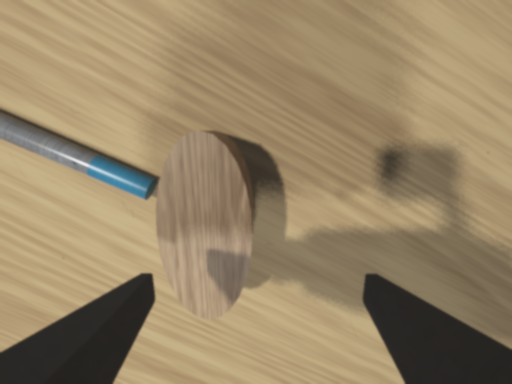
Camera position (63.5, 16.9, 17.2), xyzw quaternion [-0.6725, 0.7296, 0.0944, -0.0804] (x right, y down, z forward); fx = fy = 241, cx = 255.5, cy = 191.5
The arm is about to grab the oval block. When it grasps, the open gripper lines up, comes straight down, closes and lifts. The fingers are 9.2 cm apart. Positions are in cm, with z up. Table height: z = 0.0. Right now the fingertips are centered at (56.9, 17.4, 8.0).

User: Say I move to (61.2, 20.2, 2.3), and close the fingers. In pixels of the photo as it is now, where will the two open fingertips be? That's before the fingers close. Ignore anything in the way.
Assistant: (135, 171) and (282, 171)

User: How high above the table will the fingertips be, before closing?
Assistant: 2.3 cm

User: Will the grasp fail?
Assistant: No.
